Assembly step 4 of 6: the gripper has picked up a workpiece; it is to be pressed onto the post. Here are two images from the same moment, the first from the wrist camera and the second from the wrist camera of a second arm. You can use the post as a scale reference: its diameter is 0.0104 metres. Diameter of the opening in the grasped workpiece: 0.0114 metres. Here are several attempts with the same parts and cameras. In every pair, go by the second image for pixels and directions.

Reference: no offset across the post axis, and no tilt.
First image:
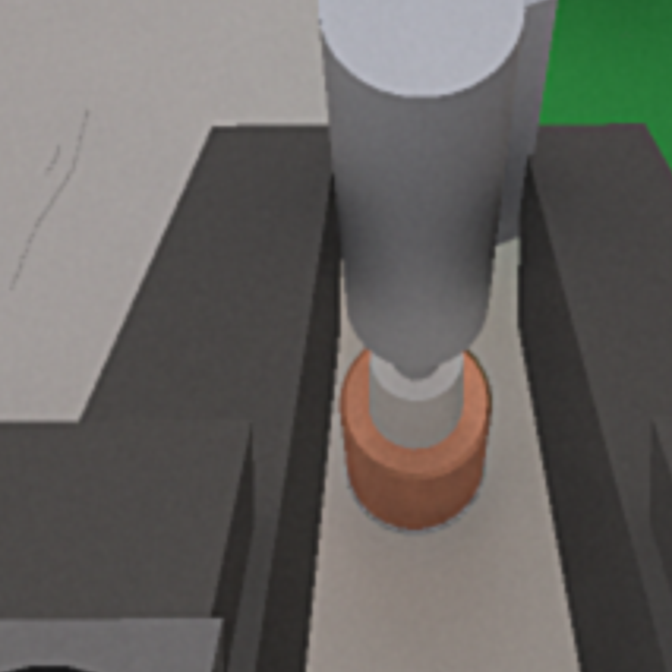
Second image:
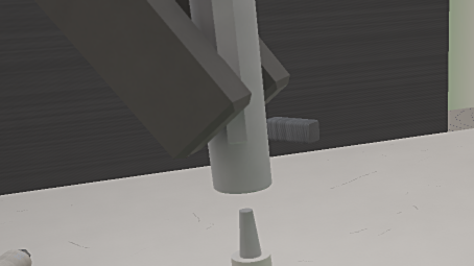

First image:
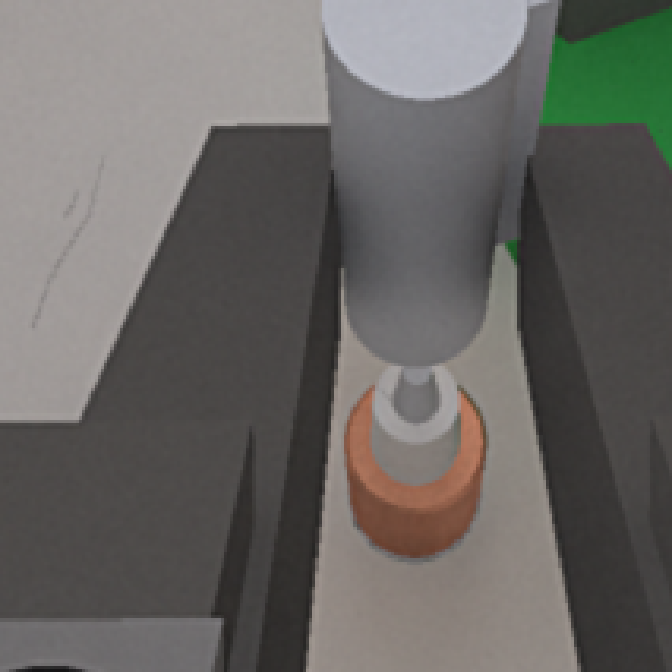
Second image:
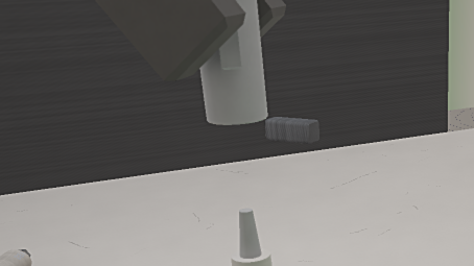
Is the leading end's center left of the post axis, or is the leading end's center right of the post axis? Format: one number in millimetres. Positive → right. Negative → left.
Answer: 0.4

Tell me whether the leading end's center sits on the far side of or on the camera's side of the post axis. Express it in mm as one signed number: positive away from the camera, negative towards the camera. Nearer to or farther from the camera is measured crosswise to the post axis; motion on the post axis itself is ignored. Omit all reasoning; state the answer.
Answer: 0.1

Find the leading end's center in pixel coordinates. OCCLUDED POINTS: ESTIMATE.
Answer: (237, 118)

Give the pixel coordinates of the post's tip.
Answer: (245, 210)

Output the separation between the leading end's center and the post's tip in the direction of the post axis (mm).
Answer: 20.8 mm
